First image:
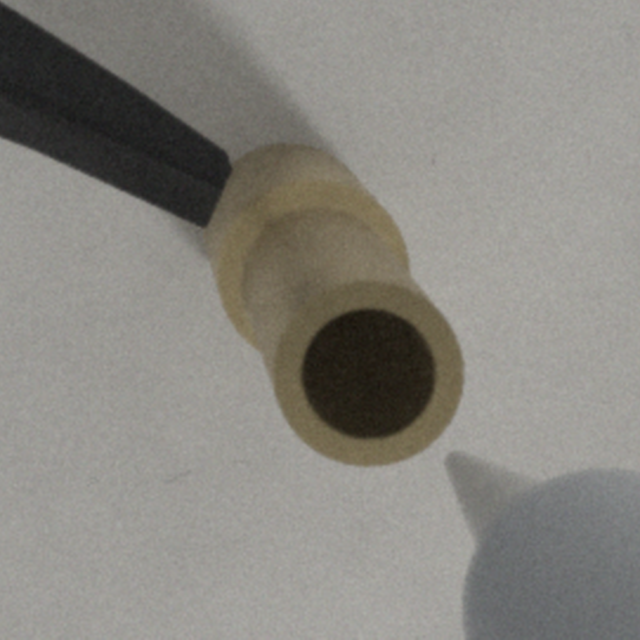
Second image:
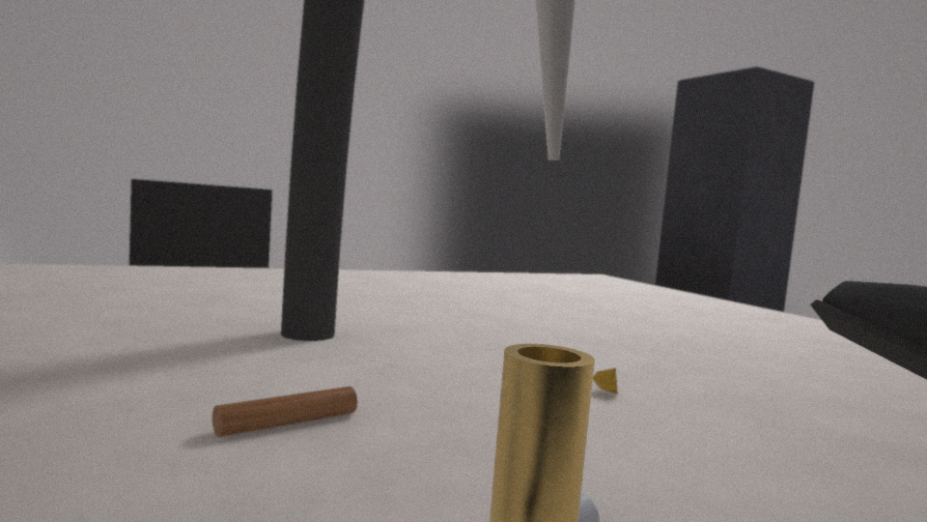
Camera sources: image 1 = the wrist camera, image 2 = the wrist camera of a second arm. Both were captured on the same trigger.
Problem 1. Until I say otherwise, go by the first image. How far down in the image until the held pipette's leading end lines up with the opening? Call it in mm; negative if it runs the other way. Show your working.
Tip at (458, 464), opening at (368, 374)
Gap along the axis ≈ 43.6 mm
Pushed straight in, it lands at (391, 356)
Its miss has a component of 17.9 px up in the image
Scale that way ≈ 9.15 px/mm
Offset = 17.9 / 9.15 = 2.0 mm
=> 2.0

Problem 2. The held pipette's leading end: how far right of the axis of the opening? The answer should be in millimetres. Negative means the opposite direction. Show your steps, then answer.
Tip at (458, 464), opening at (368, 374)
Gap along the axis ≈ 43.6 mm
Pushed straight in, it lands at (391, 356)
Its miss has a component of 22.9 px right
Scale that way ≈ 9.4 px/mm
Offset = 22.9 / 9.4 = 2.4 mm
=> 2.4

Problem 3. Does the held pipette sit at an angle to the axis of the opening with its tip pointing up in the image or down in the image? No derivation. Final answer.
down

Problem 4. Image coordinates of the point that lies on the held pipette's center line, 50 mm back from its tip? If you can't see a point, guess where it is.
(592, 597)

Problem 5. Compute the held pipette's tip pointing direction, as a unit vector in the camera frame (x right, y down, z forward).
[0.07, 0.01, 1.00]

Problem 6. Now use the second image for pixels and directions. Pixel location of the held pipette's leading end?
(553, 159)

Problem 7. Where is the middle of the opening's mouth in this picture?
(549, 354)

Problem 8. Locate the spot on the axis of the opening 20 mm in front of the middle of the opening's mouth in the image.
(557, 267)

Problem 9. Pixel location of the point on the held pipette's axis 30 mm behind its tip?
(555, 19)

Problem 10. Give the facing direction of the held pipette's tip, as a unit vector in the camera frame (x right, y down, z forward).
[0.01, 0.99, 0.13]

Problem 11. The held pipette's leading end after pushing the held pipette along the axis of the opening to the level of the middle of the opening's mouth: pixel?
(536, 352)

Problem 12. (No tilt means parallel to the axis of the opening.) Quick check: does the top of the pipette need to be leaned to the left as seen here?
No.

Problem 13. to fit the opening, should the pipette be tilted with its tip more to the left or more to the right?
left
